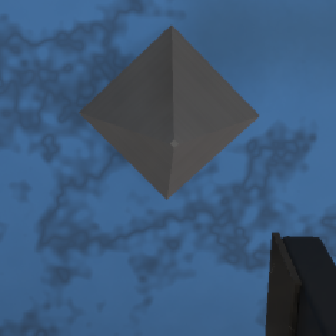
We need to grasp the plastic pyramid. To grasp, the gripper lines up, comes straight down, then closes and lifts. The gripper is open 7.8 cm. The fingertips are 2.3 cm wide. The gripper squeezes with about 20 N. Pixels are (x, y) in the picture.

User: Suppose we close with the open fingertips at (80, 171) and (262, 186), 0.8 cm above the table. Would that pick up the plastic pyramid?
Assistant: No
